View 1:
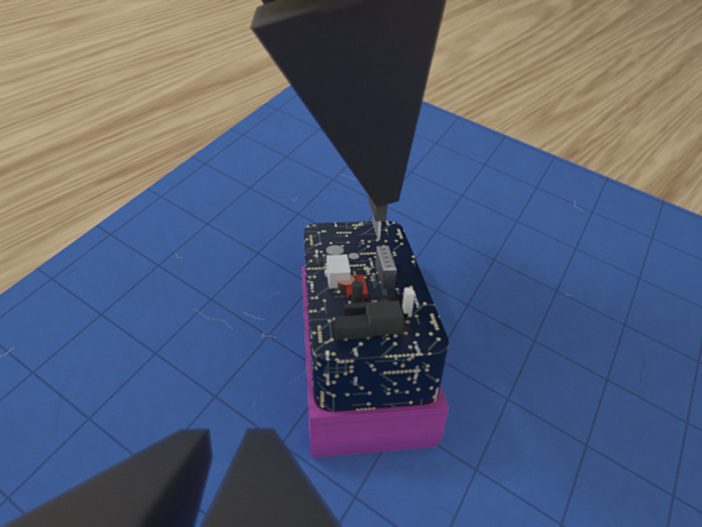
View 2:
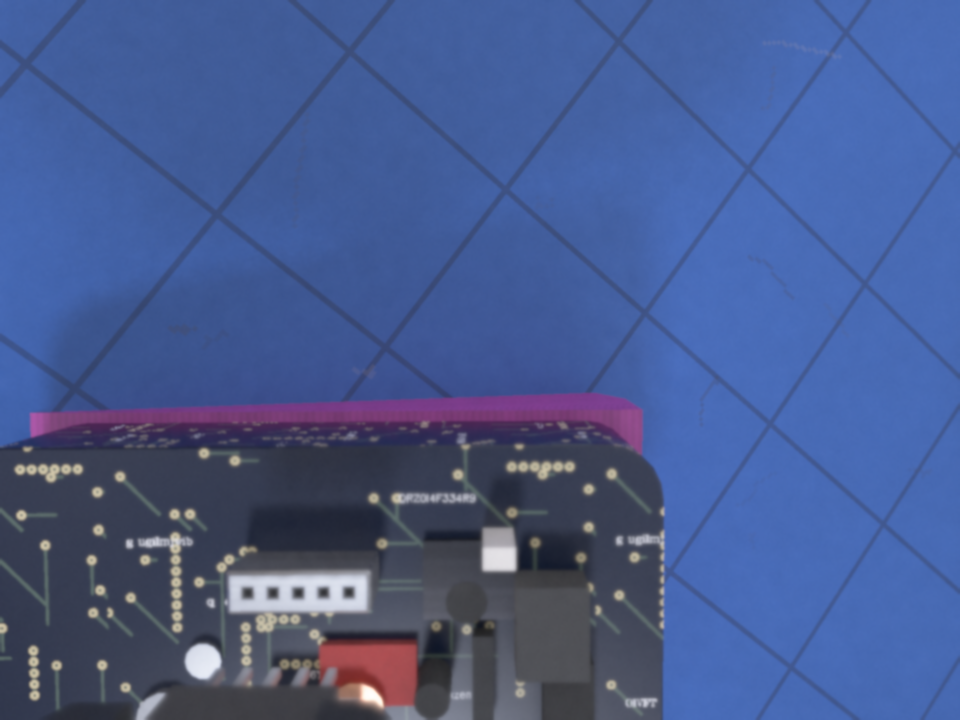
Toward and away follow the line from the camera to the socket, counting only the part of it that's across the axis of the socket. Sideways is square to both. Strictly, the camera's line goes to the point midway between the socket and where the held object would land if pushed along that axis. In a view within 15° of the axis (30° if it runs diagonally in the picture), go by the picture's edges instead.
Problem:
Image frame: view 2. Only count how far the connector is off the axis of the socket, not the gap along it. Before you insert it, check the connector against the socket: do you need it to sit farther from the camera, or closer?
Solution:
Closer
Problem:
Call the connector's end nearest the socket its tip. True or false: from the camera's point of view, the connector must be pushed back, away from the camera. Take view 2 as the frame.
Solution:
False
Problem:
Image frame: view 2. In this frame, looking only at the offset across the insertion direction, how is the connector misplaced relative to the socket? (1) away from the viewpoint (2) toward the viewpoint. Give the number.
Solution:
1
